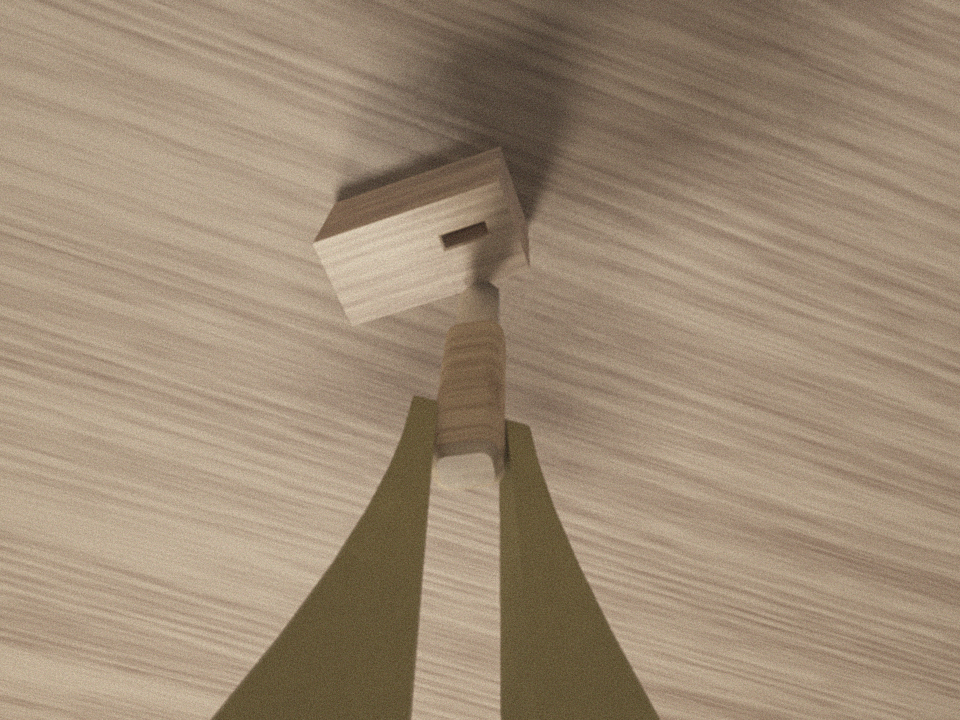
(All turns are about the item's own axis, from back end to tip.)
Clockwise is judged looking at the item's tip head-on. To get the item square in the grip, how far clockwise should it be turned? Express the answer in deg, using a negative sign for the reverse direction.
-26.6
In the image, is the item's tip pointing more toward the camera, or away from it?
away
